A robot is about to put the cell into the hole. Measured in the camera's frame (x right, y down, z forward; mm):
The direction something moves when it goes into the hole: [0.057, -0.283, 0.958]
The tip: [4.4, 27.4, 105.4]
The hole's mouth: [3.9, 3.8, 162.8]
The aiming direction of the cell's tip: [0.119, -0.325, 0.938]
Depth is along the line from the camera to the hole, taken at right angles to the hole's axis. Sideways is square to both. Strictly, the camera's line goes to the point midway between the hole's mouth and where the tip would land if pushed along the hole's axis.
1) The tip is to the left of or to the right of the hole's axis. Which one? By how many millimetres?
4.4 mm right
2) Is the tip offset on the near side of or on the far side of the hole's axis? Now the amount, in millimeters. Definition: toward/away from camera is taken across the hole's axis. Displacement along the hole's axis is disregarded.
6.2 mm to the far side
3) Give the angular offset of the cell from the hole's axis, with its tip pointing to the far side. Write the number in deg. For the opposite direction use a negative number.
-3
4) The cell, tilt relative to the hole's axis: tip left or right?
Right
